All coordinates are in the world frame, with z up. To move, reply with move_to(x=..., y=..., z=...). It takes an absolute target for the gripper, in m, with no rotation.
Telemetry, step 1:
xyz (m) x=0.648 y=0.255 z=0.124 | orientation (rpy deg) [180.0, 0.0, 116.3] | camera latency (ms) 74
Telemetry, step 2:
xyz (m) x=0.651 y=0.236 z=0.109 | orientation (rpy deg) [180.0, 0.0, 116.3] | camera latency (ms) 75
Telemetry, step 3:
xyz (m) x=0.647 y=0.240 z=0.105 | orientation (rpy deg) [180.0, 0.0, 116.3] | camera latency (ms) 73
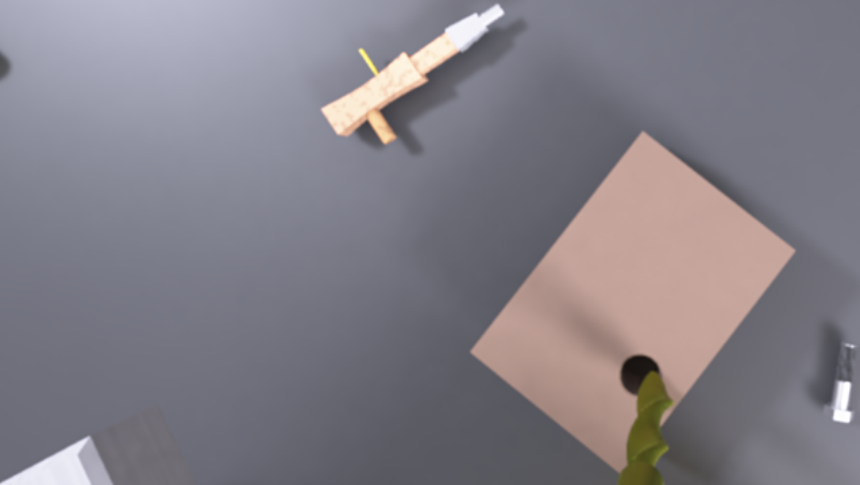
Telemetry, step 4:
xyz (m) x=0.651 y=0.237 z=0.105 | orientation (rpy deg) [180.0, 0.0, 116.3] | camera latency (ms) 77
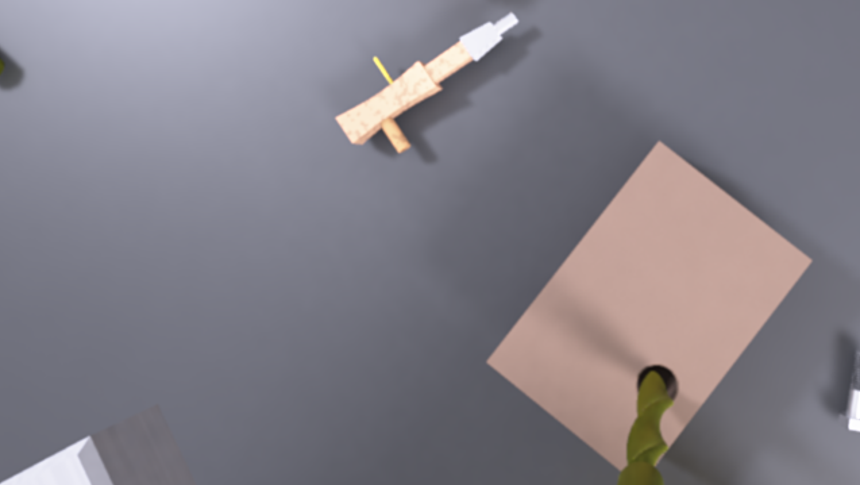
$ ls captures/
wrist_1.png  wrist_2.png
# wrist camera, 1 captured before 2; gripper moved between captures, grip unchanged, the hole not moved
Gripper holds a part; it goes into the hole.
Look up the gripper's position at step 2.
x=0.651 y=0.236 z=0.109
